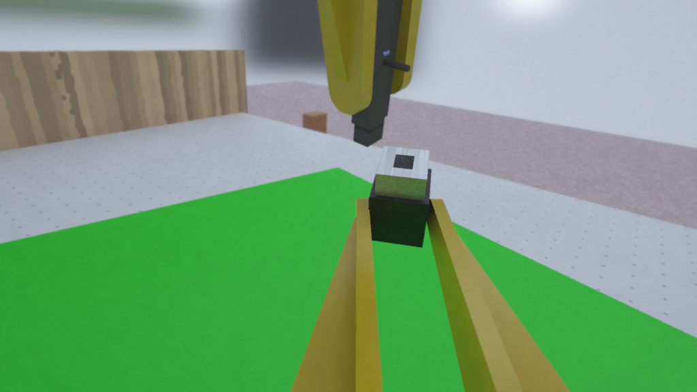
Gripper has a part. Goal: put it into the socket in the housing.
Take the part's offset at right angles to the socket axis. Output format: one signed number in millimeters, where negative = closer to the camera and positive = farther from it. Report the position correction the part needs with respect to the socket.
6.5
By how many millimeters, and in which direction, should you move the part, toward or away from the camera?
6.5 mm away from the camera
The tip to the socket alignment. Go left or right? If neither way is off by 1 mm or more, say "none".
right
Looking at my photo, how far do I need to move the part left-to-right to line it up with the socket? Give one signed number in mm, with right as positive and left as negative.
+10.2 mm
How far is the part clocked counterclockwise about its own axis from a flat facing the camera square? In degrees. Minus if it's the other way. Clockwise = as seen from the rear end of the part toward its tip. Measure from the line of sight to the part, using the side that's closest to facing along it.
-33
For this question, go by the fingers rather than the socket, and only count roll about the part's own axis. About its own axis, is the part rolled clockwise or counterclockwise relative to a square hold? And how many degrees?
counterclockwise, 4 degrees
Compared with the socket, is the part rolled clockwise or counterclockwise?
clockwise
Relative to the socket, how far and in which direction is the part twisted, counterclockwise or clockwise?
It's twisted 26° clockwise.
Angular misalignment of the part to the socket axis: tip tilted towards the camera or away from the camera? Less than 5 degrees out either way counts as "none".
none
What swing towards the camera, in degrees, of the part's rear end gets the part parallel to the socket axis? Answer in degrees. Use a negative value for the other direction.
1
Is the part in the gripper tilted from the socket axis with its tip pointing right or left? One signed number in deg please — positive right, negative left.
-4
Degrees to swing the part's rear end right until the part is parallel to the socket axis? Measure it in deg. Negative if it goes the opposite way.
-4
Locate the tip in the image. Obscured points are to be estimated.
[367, 140]
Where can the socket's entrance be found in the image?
[403, 161]
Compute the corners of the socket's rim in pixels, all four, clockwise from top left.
[395, 154], [414, 156], [412, 169], [392, 167]
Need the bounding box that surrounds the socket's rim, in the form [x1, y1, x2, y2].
[392, 154, 414, 169]
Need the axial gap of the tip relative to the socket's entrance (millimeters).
9.8 mm
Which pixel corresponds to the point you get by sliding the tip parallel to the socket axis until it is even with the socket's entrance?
[366, 171]
